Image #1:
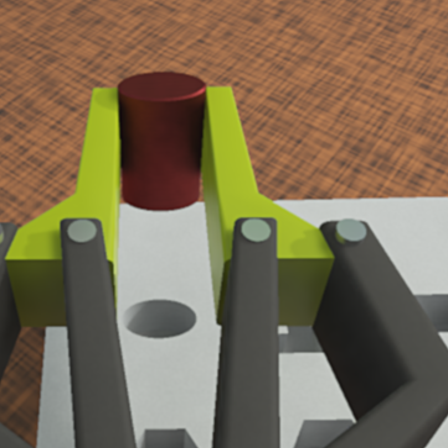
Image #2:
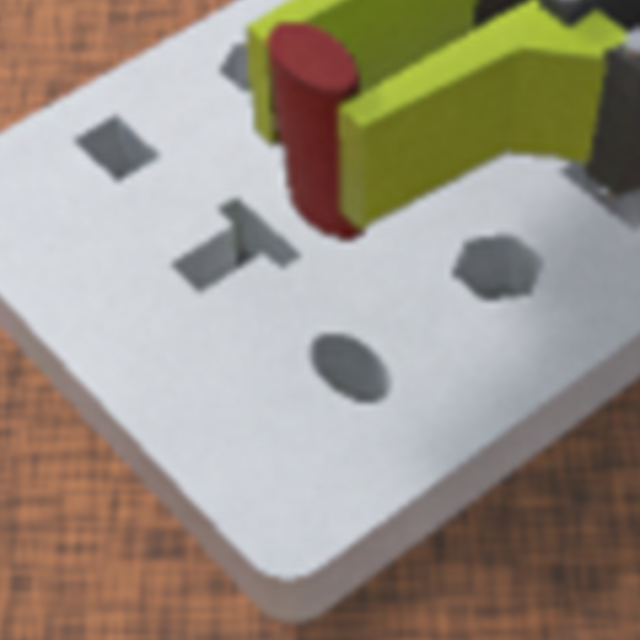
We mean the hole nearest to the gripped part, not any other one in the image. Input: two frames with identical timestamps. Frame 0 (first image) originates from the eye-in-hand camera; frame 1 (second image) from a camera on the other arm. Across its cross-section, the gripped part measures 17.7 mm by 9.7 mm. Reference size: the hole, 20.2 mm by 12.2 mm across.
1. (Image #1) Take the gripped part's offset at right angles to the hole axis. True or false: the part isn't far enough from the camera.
False
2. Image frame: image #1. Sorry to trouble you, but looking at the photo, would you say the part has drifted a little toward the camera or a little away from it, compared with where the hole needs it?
away
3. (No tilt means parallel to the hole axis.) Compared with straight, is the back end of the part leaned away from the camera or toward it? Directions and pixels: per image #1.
Away from the camera
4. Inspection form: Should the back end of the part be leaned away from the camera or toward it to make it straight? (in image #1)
The back end should be leaned 3° toward the camera.
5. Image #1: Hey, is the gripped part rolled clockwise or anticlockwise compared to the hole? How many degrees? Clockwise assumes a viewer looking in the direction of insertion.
1° clockwise
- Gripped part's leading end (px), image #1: [160, 197]
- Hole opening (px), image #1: [159, 318]
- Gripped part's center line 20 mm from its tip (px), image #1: [161, 130]
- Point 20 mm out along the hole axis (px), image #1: [160, 274]
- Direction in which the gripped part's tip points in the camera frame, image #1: [0.03, 0.75, 0.66]
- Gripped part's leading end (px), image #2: [327, 208]
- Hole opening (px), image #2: [350, 367]
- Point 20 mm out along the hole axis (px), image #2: [347, 298]
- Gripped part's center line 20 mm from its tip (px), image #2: [318, 116]
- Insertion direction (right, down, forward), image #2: [0.02, 0.50, 0.87]
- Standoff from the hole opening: 45.2 mm
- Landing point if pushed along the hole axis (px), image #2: [335, 377]
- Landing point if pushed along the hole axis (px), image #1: [158, 307]
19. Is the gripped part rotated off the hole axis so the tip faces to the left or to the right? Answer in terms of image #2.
Right
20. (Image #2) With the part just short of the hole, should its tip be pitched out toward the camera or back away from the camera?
Out toward the camera
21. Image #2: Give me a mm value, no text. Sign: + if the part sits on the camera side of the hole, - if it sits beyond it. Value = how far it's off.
2.2
